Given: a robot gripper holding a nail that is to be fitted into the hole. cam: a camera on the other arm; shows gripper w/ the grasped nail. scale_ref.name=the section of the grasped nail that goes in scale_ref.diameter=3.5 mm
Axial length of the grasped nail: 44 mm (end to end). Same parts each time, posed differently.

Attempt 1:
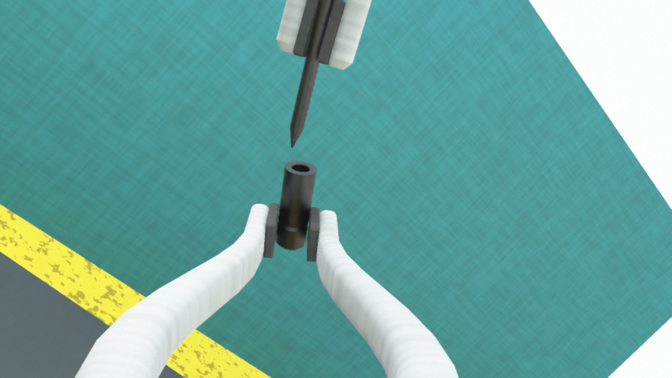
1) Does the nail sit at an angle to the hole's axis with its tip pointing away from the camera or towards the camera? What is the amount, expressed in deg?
towards, 4.4 degrees

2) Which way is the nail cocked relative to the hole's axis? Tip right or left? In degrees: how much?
left, 5.6 degrees

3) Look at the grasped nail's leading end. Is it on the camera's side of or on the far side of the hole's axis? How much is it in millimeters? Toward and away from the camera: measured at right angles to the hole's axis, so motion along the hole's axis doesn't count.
0.0 mm

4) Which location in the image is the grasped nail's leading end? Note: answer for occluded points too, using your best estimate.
(292, 147)

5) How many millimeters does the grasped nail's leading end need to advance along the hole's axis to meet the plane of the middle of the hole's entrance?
5.3 mm

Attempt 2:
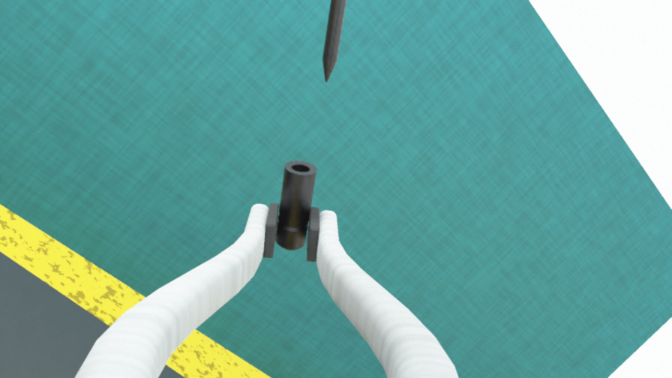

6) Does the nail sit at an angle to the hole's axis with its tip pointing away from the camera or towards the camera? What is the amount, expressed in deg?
0.0 degrees

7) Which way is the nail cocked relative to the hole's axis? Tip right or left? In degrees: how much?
0.0 degrees

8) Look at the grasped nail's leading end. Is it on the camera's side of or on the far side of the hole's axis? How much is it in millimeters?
far side, 1.8 mm

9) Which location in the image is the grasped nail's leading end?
(326, 81)

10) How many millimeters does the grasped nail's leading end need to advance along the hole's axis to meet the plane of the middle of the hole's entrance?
23.0 mm
